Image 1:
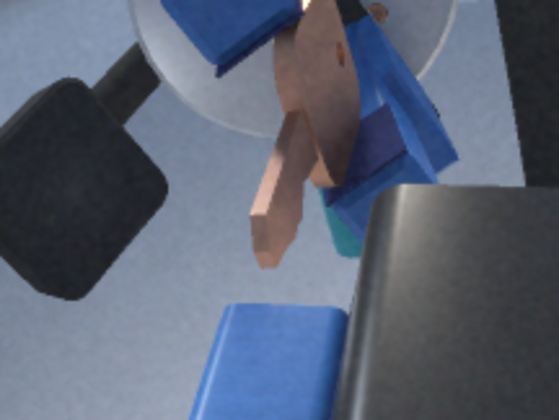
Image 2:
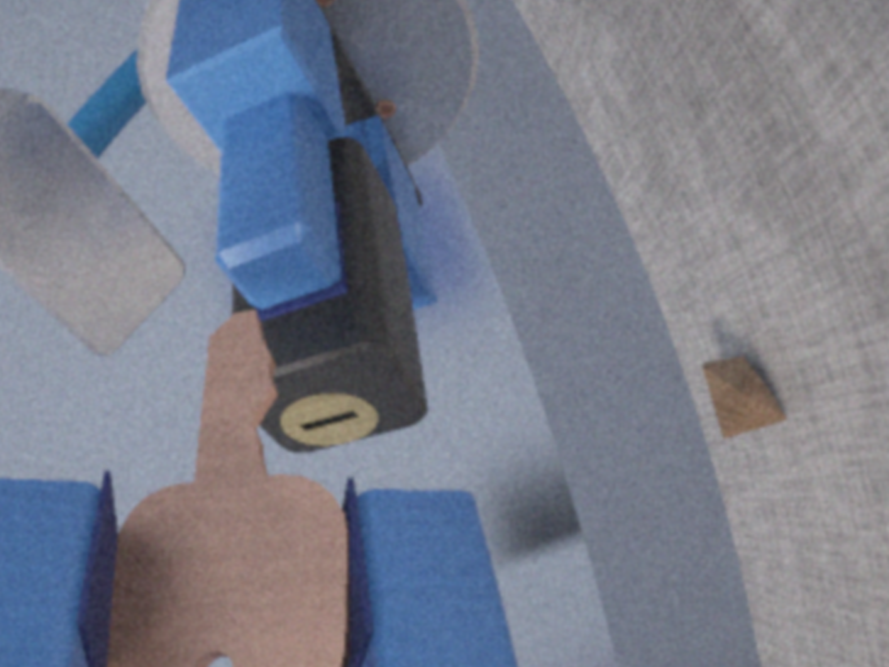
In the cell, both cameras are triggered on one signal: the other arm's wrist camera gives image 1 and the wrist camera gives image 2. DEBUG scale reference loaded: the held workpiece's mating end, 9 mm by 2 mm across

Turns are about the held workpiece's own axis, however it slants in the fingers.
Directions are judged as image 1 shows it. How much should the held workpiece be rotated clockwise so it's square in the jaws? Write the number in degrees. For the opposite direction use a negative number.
-21.1
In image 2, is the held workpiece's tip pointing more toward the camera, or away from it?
away
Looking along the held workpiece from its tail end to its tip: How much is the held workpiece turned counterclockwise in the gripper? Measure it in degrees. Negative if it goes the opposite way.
21.1
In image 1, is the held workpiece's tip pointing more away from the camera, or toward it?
toward
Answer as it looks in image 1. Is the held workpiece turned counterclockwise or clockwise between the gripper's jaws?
clockwise
